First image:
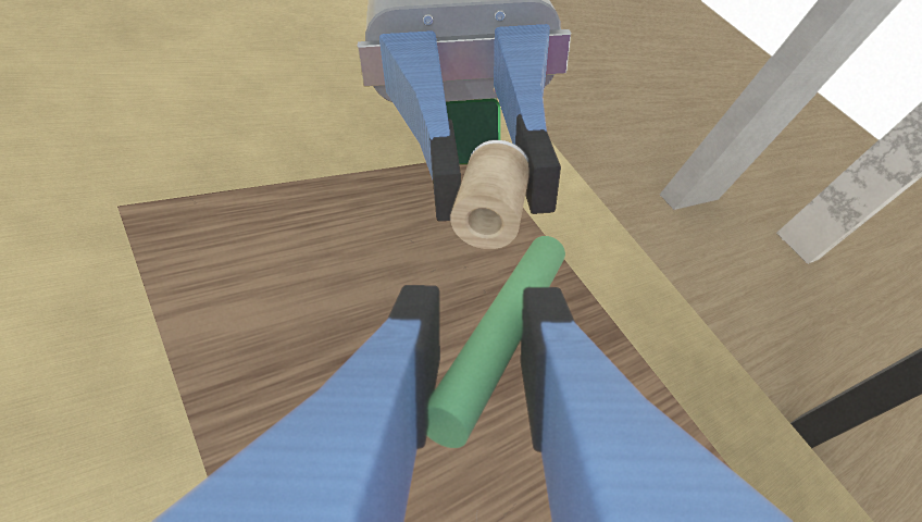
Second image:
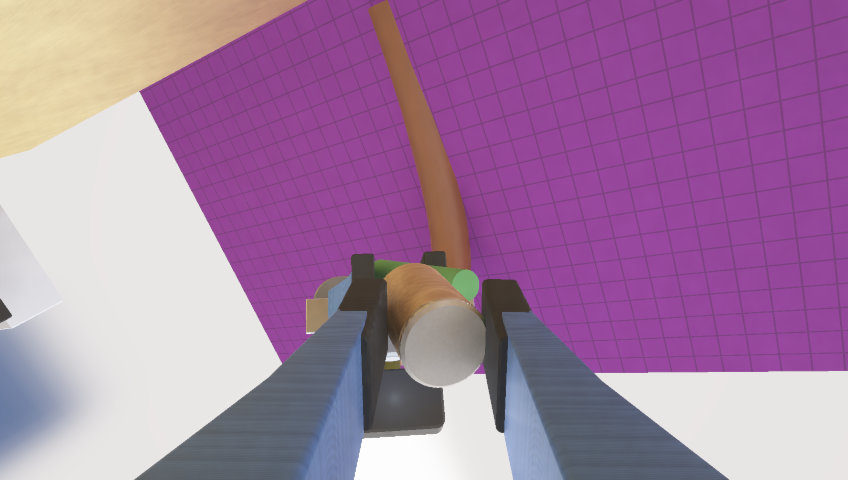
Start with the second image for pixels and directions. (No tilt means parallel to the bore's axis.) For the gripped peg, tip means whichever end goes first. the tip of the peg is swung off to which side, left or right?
right
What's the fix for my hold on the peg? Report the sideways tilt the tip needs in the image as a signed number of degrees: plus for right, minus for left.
-13°
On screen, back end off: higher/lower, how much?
Lower, 11°
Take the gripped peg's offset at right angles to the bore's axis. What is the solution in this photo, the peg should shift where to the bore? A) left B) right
A
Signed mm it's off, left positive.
-21.0 mm
